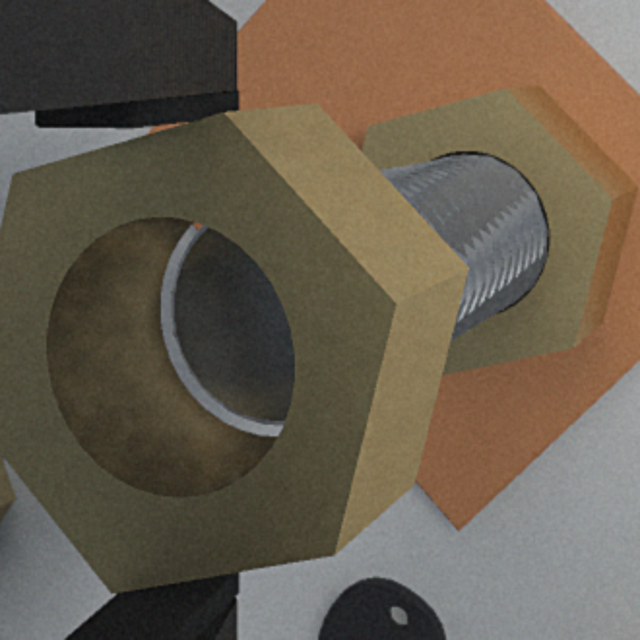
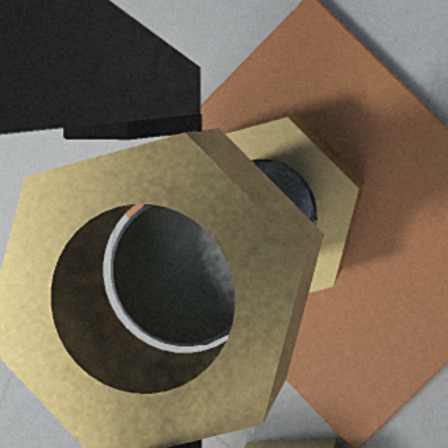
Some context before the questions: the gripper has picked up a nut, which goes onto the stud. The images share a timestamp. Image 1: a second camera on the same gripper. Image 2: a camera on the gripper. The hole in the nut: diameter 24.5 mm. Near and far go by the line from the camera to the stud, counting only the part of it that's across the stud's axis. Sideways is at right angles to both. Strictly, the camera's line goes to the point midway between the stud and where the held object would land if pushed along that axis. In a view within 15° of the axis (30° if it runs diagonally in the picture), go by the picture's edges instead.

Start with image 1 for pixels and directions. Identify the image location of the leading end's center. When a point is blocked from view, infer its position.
(267, 315)
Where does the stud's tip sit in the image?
(269, 313)
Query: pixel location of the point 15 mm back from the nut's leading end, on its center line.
(196, 344)
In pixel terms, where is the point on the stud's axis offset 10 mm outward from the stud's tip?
(223, 331)
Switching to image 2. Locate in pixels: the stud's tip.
(183, 271)
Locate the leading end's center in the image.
(182, 270)
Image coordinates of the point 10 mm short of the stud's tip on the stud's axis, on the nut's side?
(164, 284)
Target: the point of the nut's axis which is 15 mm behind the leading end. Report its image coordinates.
(153, 290)
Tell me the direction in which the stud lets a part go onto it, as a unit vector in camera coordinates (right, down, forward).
[0.11, 0.00, 0.99]
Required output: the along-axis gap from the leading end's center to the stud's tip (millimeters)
0 mm
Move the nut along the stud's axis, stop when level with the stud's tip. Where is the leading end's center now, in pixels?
(183, 270)
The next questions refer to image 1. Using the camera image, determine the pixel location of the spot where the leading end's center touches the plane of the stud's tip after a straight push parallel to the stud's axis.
(268, 314)
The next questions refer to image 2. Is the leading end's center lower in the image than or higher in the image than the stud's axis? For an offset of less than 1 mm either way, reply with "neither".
neither
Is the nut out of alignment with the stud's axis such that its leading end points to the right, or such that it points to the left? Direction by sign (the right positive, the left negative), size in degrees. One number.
0
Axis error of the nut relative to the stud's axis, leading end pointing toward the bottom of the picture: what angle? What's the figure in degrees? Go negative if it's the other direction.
0
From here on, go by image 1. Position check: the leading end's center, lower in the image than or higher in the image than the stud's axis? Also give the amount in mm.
0 mm
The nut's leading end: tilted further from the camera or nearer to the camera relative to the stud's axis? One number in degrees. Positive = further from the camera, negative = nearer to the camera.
0
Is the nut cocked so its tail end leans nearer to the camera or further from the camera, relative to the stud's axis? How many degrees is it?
0 deg
